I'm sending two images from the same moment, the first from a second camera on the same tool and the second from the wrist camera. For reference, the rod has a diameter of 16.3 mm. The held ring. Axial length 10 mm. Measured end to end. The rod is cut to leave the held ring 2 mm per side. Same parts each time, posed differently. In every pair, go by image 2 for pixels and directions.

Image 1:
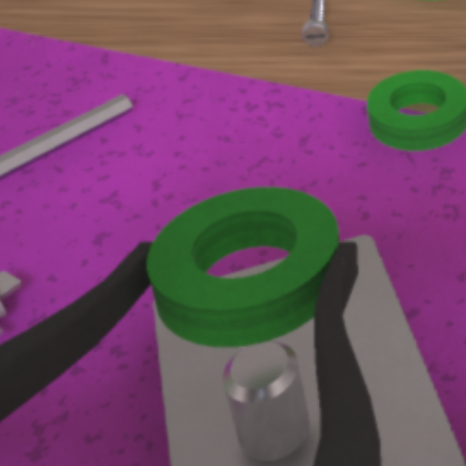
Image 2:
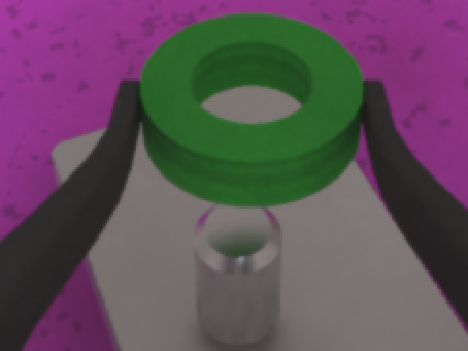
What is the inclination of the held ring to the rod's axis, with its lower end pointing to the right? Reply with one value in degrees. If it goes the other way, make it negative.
0
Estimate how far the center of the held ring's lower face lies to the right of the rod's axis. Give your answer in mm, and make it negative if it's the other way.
2.5
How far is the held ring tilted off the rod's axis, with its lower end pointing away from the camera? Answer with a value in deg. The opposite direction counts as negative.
-5

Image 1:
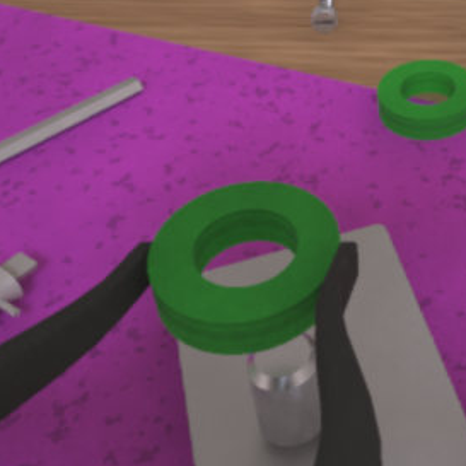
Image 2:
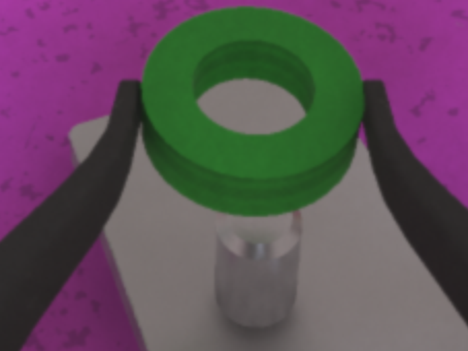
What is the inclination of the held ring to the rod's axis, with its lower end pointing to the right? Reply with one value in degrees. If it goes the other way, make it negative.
-2
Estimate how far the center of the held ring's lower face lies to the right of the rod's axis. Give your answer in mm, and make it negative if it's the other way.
-2.6
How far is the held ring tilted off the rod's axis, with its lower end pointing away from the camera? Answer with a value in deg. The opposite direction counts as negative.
1
